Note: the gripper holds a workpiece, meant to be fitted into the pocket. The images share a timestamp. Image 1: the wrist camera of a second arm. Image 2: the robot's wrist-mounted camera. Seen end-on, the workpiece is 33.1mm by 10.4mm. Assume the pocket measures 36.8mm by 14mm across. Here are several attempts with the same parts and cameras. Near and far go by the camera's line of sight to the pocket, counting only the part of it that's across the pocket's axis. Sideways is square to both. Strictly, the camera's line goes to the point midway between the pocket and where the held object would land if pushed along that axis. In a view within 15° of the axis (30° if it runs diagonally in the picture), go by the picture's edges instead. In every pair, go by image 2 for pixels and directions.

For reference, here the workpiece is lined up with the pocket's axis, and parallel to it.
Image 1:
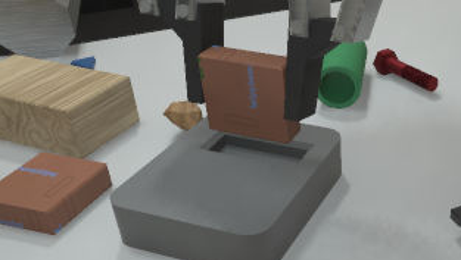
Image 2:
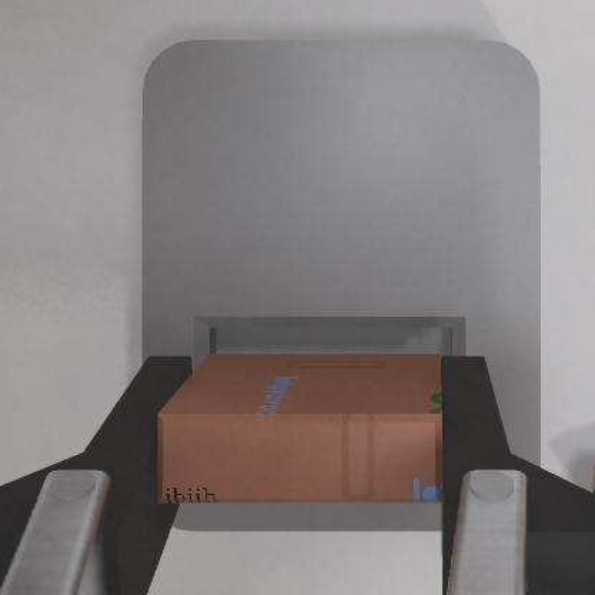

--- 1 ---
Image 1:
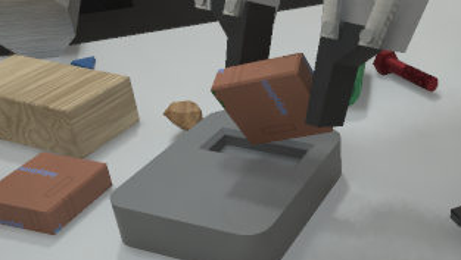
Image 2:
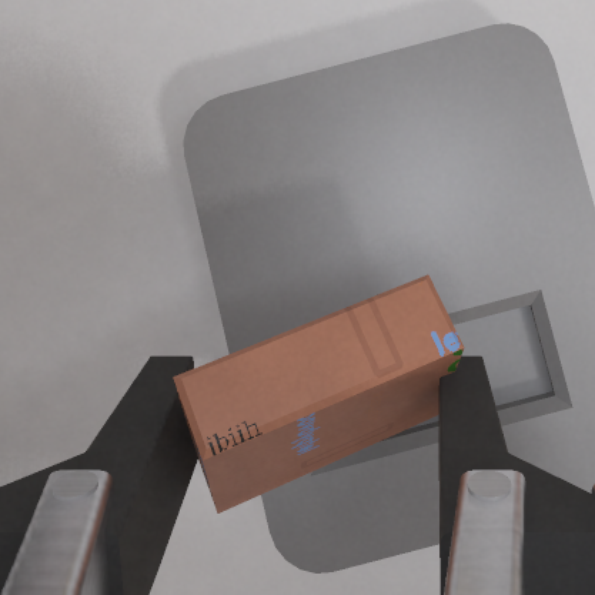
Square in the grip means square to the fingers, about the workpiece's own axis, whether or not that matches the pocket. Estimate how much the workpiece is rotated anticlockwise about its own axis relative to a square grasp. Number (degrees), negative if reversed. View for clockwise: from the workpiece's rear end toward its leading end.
25

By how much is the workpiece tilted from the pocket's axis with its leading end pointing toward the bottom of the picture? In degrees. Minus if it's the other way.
25

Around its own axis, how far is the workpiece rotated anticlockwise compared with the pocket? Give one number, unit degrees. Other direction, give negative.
10

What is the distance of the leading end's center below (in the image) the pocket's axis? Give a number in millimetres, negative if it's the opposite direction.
5.4
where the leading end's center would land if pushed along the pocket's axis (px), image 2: [326, 418]
